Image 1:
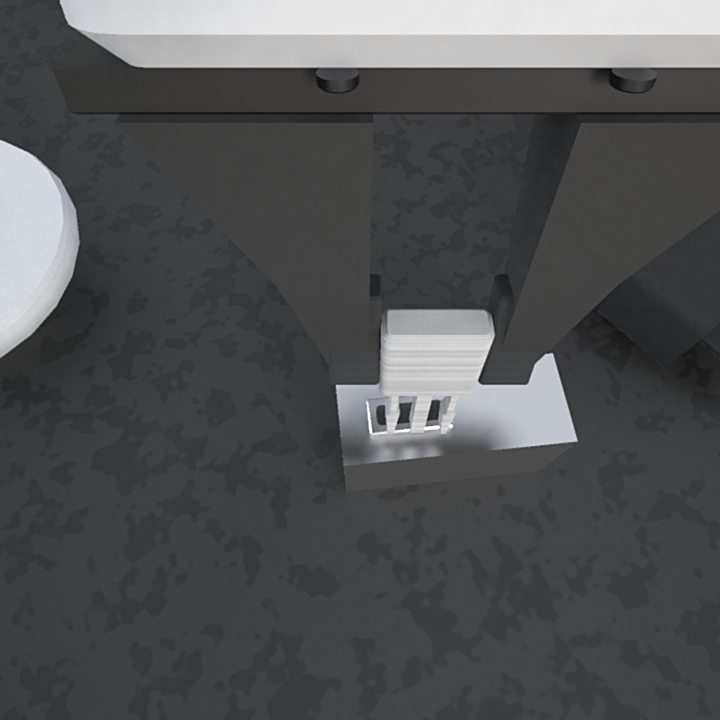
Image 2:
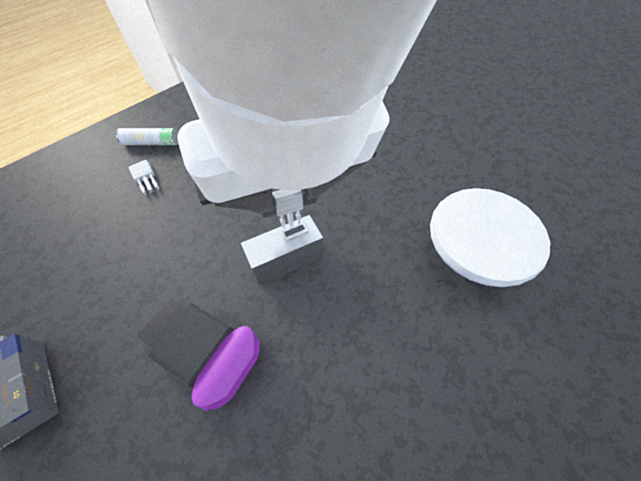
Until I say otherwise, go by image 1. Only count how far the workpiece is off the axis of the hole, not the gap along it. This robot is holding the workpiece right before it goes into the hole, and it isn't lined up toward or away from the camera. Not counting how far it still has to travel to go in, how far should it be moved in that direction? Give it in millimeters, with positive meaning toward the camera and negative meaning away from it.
-4 mm

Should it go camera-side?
No.

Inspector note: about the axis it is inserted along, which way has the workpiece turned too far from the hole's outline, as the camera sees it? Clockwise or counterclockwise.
clockwise

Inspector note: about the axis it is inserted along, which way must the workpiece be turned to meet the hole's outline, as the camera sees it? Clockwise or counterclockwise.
counterclockwise

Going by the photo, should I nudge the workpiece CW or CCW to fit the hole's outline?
Nudge it 6° CCW.

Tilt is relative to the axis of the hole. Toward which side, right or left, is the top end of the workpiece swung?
left

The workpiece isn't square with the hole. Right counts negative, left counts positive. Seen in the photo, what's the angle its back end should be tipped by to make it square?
-2°

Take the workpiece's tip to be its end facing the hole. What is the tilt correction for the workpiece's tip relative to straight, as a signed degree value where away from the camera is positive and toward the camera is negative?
+6°

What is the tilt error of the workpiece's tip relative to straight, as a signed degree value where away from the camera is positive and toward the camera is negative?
-6°

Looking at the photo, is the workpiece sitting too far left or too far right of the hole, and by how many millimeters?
Too far right, 3 mm

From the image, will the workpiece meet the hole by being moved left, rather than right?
Yes

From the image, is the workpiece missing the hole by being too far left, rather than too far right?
No
